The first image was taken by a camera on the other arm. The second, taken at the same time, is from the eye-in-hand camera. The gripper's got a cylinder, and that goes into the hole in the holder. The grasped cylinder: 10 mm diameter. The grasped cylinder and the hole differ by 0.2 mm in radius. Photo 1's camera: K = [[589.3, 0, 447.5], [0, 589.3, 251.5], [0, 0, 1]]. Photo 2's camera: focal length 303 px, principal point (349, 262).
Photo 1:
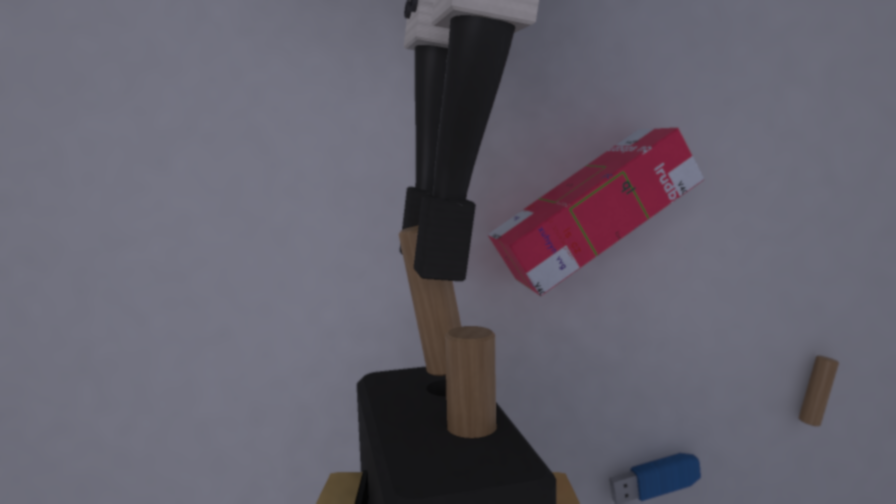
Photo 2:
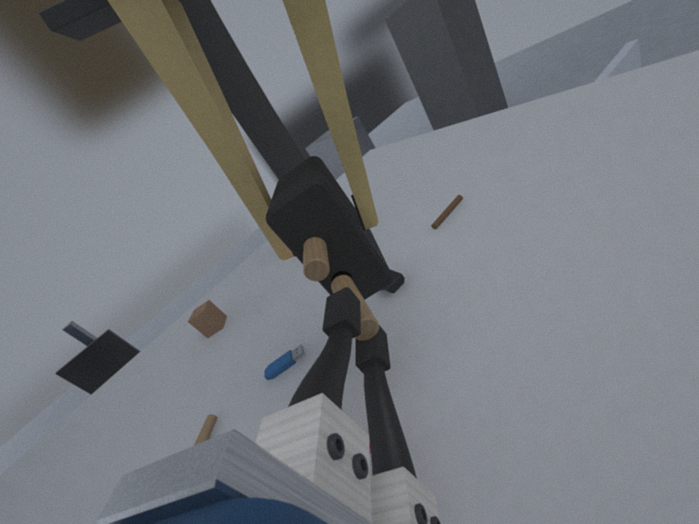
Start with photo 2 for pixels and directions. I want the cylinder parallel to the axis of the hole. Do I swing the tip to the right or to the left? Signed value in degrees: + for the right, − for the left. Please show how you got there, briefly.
Tip at (341, 284)
30 mm back along its center line: (363, 323)
If it were straight, that would be at (350, 329)
The difference has a component of 13.7 px to the right
At about 2.77 px/mm, that's 13.7 / 2.77 = 4.9 mm
Its rear end leans asin(4.9 / 30) = 9° that way, so its tip points to the left
So: 9
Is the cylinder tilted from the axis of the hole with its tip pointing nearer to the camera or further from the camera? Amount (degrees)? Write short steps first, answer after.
Tip at (341, 284)
30 mm back along its center line: (363, 323)
If it were straight, that would be at (350, 329)
The difference has a component of 1.9 px nearer to the camera
At about 2.13 px/mm, that's 1.9 / 2.13 = 0.9 mm
Its rear end leans asin(0.9 / 30) = 2° that way, so its tip points further from the camera
So: further, 2°
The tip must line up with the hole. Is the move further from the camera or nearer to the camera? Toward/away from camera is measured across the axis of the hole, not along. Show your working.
Photo 2: tip at (341, 284), hole at (341, 280)
Photo 1: tip at (448, 368), hole at (447, 387)
Let g be the gap along the axis, d the offset away from photo 2's camera, and s the offset to the right in photo 2
s ≈ -0.5 mm
In photo 2 it looks 1.8 mm out along the axis: 0.54 g + 0.84 d = 1.8
In photo 1 it looks 4.5 mm out along the axis: 0.92 g + 0.37 d + 0.08 s = 4.5
Solving: g = 5.5 mm, d = -1.4 mm
So: further
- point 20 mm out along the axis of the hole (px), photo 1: (445, 306)
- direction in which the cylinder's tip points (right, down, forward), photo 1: [0.19, 0.97, 0.16]
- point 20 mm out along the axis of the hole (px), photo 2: (346, 306)
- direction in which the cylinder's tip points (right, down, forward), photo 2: [-0.28, -0.41, 0.87]
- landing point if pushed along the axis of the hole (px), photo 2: (340, 278)
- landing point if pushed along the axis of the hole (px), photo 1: (448, 389)
